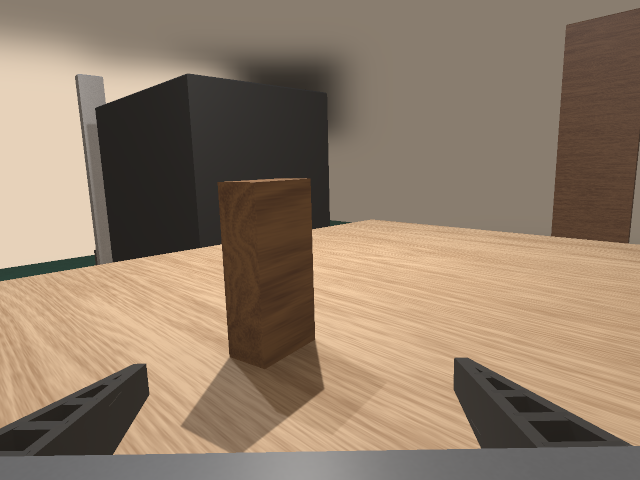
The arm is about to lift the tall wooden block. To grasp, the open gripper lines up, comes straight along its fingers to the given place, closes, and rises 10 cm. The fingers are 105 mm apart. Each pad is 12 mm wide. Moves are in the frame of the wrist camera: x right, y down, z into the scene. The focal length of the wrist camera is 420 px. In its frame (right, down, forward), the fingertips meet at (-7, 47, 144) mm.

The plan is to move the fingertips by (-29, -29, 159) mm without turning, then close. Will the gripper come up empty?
No.

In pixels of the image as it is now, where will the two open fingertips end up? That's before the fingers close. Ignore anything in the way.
(198, 266) and (343, 262)

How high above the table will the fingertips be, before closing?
63 mm
